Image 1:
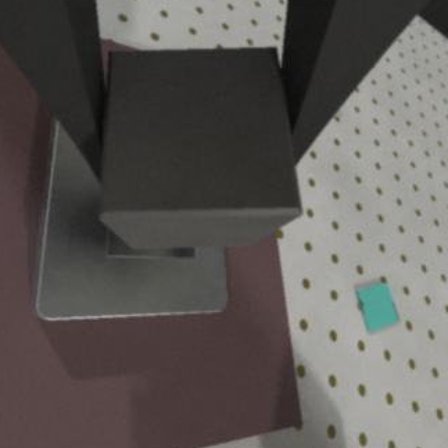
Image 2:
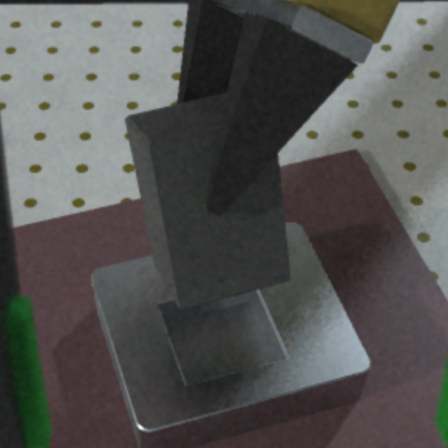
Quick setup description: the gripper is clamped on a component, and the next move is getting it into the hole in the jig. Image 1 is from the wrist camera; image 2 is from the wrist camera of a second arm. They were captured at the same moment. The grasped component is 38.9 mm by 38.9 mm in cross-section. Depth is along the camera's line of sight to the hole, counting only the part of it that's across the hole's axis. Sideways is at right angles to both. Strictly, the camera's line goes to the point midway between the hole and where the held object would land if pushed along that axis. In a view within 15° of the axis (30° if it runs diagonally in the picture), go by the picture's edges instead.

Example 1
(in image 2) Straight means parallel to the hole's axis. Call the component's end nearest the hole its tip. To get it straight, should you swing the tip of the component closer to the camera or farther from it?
farther
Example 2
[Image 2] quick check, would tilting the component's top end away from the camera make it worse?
yes
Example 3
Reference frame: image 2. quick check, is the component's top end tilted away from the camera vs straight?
yes
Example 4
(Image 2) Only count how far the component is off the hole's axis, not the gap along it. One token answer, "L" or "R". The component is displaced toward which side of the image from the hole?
L
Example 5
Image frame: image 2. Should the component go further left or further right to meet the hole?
right
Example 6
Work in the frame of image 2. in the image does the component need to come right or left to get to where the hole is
right
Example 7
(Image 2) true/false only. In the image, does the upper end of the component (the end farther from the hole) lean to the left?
true
